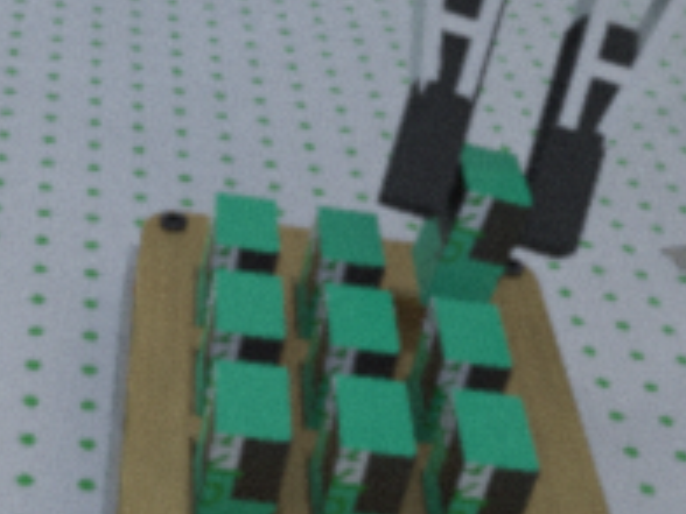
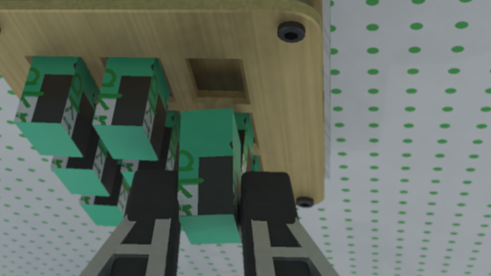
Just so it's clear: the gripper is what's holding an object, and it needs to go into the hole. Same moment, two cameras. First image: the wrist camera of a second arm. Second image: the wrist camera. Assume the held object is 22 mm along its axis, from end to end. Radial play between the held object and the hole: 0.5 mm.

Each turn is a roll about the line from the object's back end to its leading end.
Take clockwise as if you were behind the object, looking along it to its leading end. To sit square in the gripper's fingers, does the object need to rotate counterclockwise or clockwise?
Clockwise
